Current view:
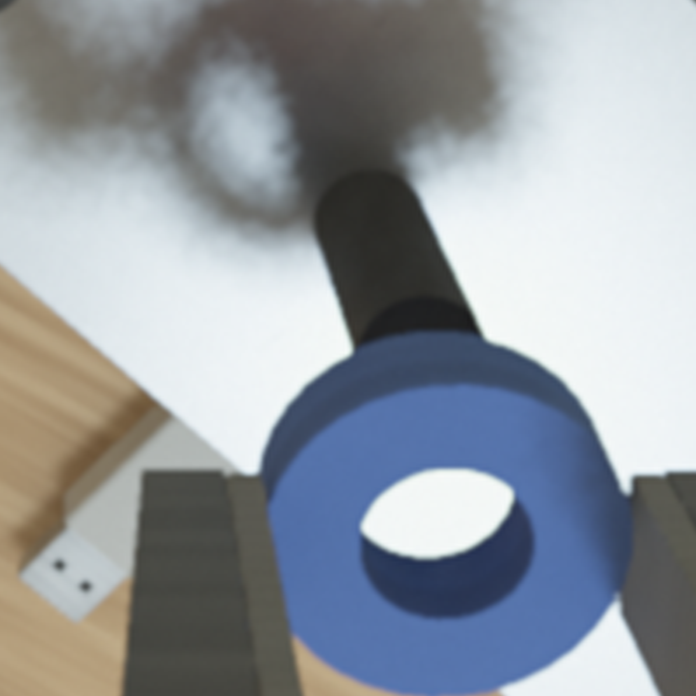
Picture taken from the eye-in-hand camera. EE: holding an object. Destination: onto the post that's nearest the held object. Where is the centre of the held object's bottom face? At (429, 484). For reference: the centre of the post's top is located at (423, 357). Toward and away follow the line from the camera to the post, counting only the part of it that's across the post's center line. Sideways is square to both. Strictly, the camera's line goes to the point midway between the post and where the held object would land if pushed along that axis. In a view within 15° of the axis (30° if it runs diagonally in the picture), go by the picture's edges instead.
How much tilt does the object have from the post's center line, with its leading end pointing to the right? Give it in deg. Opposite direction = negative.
2.4

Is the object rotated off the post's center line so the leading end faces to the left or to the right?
Right
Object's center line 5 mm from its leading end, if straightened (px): (446, 531)
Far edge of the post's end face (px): (444, 414)
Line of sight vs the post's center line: 29.4°
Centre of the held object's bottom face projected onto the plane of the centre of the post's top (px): (418, 451)

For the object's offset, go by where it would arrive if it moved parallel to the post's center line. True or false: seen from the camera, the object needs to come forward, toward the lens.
True

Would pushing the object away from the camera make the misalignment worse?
Yes

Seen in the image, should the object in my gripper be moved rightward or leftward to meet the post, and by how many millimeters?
Rightward, 2.3 mm

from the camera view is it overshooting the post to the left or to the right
to the left
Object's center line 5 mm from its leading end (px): (444, 535)
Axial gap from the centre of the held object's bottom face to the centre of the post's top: 3.7 mm
